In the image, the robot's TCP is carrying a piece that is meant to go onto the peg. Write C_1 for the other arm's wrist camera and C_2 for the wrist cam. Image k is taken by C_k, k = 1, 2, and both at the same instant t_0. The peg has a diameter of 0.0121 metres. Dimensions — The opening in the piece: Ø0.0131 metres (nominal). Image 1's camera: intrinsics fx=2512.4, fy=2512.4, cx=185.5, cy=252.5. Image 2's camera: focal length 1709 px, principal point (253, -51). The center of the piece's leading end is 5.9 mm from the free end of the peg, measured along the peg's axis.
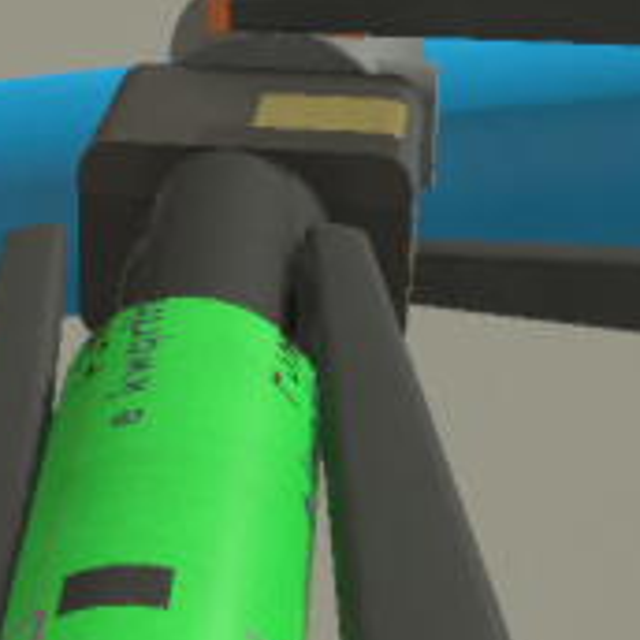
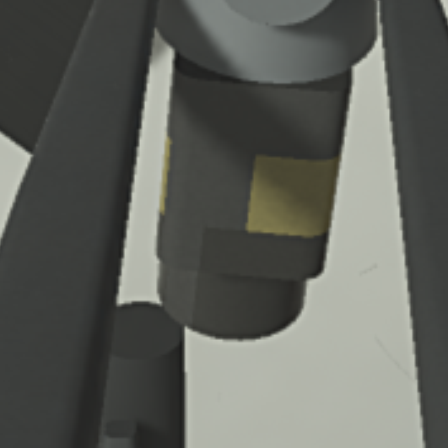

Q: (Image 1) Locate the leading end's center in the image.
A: (224, 310)

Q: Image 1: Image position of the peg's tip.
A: (226, 215)

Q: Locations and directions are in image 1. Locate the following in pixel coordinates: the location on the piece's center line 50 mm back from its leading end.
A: (275, 136)

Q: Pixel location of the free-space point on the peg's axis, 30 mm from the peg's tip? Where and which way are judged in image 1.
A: (249, 82)

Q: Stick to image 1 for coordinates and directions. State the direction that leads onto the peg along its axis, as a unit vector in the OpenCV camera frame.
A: [-0.09, 0.44, -0.90]

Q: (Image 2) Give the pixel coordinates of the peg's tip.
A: (138, 329)

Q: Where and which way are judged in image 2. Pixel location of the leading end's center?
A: (230, 292)

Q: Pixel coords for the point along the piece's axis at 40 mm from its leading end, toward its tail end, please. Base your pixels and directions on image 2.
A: (263, 26)

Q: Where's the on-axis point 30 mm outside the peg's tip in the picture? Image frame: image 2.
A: (134, 133)

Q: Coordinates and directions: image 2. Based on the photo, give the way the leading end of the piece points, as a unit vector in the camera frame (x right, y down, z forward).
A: [-0.10, 0.88, 0.46]

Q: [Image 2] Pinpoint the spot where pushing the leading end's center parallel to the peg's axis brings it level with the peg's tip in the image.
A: (230, 329)

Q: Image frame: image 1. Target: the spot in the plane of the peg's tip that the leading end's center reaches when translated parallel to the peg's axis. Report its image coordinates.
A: (219, 341)

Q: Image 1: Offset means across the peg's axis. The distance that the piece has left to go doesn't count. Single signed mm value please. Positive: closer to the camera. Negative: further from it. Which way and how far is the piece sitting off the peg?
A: -11.9

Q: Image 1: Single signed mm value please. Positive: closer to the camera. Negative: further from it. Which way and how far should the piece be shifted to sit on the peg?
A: 11.9

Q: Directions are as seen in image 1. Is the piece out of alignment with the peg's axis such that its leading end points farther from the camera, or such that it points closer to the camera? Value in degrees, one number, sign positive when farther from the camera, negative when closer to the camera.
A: -5

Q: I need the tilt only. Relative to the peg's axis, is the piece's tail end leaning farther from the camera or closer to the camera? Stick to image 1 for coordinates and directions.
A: farther

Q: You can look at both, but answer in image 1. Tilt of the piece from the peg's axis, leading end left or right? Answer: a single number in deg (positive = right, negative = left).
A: -3
